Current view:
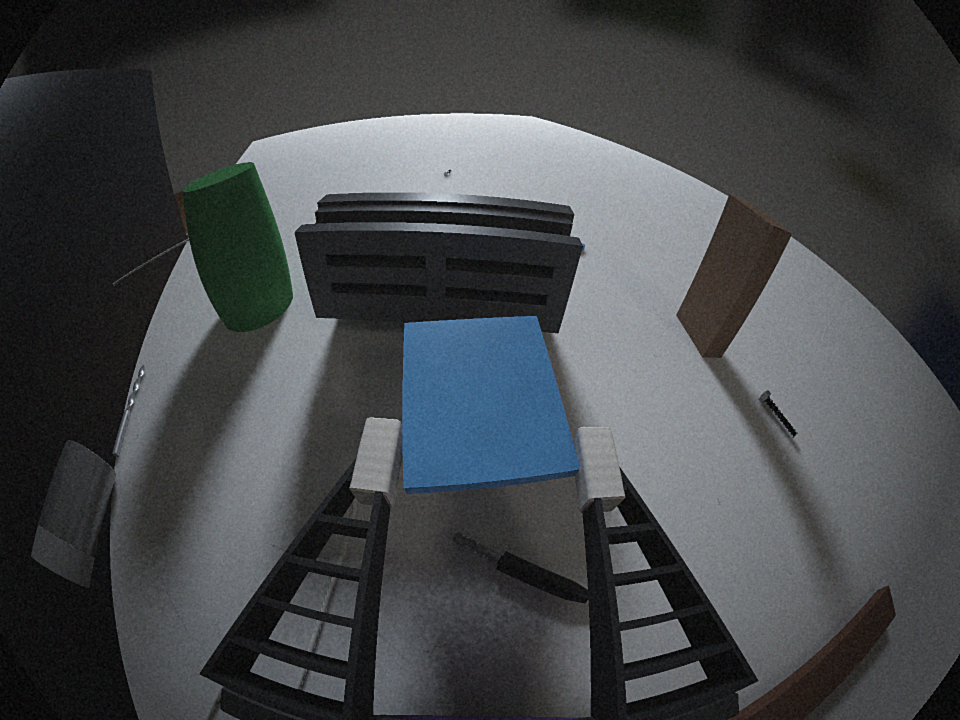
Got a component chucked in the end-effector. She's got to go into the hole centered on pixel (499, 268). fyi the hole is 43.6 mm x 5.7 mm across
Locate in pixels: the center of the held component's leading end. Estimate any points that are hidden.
(471, 323)
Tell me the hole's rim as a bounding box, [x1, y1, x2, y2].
[445, 258, 554, 279]
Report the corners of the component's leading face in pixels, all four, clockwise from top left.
(404, 322), (536, 315), (534, 325), (406, 332)
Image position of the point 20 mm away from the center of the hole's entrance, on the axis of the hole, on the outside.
(500, 296)
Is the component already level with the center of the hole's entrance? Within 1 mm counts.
No
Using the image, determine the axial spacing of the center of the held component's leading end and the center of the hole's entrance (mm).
35
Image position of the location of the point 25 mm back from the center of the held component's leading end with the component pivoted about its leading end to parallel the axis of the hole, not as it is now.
(467, 382)
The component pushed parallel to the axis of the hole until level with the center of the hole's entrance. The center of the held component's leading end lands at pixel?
(475, 267)
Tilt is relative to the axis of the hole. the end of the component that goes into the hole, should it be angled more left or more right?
right
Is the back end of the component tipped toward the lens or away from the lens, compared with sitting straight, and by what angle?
Away from the lens, 6°
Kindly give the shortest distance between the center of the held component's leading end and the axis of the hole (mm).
10
